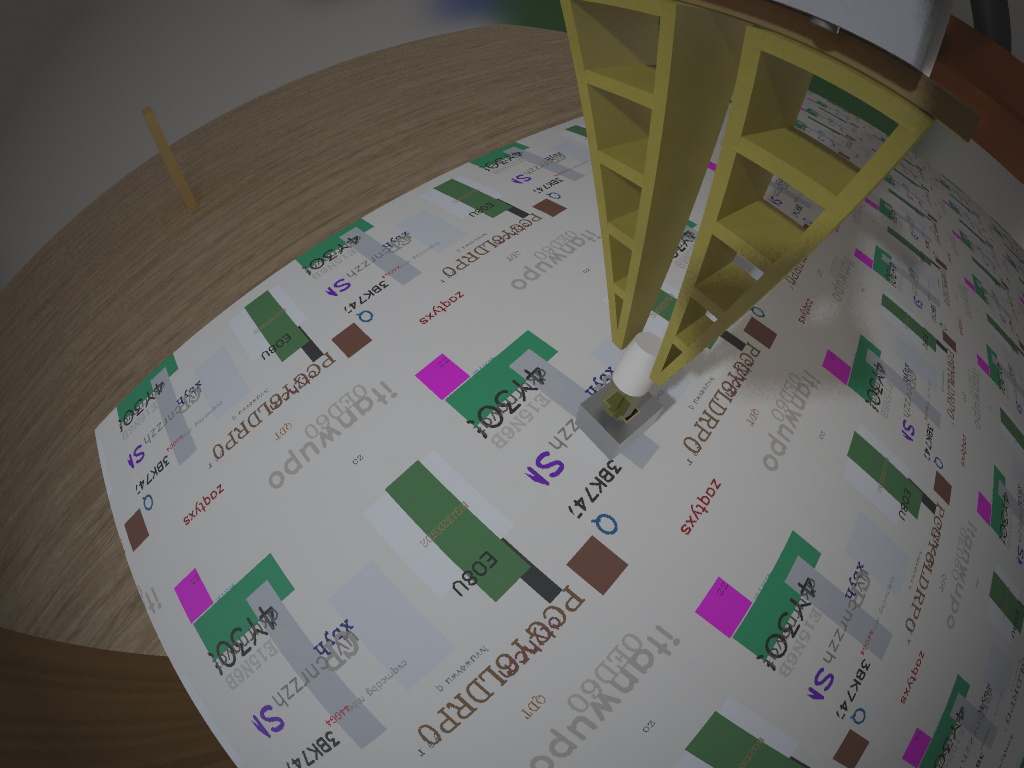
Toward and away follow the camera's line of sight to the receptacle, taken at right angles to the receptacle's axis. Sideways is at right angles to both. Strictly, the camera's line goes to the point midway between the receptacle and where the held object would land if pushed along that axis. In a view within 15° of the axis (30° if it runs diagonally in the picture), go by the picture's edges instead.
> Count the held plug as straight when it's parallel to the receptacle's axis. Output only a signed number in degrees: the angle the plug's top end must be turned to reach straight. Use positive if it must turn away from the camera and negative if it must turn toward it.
-14.2
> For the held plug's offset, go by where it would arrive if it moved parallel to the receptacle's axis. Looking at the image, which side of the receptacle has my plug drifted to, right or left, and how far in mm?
Left, 2 mm
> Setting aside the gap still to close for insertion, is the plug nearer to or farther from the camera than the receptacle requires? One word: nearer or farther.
nearer
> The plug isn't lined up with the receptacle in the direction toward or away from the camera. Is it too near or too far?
Too near
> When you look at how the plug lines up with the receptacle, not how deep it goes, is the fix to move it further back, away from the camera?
Yes
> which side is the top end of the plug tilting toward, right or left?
right
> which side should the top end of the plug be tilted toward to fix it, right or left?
left
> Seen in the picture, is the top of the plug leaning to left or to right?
right
